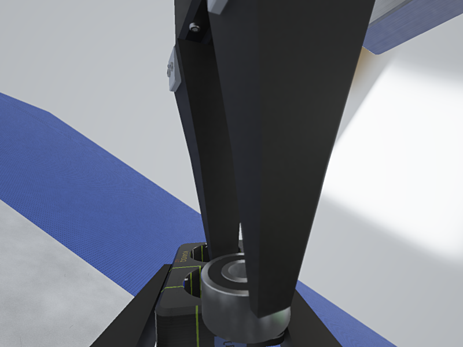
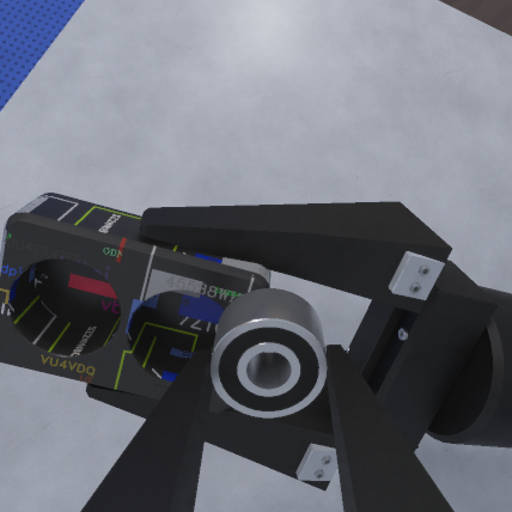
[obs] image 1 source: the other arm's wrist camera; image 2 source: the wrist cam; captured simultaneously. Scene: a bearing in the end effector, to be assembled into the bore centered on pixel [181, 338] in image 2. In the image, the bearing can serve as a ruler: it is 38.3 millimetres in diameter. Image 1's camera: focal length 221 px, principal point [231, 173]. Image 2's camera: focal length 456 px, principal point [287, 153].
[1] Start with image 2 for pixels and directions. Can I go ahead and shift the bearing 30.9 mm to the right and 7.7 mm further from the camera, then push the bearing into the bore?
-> No. That move goes the wrong way. Move the bearing 30.9 mm to the left and 7.7 mm further from the camera. Then guide it straight in.
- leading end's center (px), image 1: [245, 308]
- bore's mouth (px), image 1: [218, 278]
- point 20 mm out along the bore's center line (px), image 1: [216, 244]
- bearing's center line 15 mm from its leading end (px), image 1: [244, 275]
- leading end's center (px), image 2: [269, 335]
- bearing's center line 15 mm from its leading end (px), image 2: [269, 364]
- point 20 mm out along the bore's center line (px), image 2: [168, 380]
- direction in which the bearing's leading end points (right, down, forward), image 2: [-0.02, -0.26, 0.97]
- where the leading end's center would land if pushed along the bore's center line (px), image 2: [269, 334]
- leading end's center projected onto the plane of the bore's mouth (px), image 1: [245, 309]
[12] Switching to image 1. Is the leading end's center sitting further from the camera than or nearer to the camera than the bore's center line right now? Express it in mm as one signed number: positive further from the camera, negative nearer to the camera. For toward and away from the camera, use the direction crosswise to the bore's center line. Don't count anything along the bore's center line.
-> -29.0
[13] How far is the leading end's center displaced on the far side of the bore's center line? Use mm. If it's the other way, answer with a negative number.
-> -29.0
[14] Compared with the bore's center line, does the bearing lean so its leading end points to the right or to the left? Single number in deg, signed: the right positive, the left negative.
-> -0.6
